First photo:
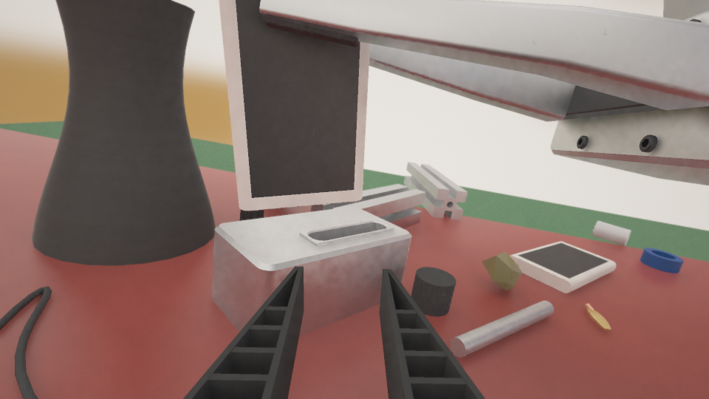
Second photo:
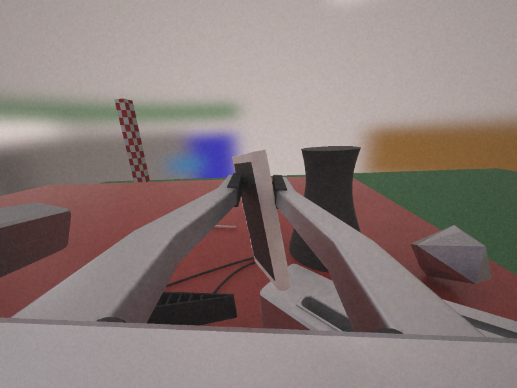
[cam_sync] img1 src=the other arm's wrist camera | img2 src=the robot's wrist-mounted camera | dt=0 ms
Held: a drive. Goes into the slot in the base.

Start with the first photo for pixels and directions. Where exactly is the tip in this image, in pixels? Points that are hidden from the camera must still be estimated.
[303, 201]

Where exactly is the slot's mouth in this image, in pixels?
[350, 229]

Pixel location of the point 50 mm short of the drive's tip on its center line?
[300, 63]

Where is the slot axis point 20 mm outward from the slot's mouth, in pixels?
[356, 192]

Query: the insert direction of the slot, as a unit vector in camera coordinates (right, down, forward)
[-0.15, 0.95, 0.28]

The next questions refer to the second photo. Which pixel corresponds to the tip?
[270, 271]

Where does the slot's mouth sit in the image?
[335, 317]

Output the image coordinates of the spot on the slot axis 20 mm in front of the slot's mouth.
[337, 293]

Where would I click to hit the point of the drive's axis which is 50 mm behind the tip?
[257, 205]

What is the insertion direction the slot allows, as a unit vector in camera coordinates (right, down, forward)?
[0.05, 0.96, 0.29]

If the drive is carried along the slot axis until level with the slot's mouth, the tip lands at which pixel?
[271, 298]

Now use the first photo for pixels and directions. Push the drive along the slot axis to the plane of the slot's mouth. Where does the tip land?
[296, 256]

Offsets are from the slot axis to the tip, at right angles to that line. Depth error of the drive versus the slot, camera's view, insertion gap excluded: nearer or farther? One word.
nearer

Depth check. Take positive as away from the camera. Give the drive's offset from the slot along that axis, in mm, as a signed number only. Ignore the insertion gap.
-38.9

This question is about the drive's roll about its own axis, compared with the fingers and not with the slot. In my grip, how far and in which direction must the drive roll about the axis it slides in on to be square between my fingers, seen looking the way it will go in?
21.7° clockwise

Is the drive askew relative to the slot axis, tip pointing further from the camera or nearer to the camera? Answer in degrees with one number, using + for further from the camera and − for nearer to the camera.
7.5

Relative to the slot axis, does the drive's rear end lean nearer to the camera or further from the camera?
nearer

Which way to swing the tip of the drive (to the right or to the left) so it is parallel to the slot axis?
left

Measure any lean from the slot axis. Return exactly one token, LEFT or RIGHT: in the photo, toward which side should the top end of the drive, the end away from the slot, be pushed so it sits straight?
RIGHT

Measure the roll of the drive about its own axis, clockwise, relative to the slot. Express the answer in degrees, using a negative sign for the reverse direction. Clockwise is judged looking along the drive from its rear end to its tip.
24.1

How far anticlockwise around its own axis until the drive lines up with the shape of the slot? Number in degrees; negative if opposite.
24.1

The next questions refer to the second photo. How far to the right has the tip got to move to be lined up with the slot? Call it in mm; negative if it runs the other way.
43.9

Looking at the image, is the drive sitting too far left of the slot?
Yes
